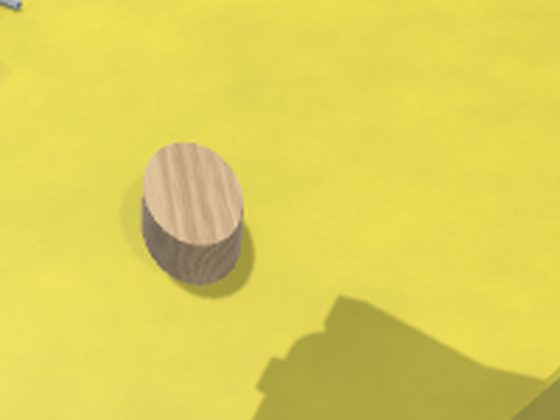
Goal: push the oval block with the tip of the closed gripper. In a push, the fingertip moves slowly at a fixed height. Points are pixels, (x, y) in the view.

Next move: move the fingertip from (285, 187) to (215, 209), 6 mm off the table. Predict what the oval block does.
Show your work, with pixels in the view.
In the view, it goes mostly left.
The center of mass is at (191, 211). Projected to the push's height, it's at (191, 217).
The push's line passes through the center of mass.
Pushing left, through the center of mass, slides it with almost no turn.
Answer: It slides along with almost no turn.
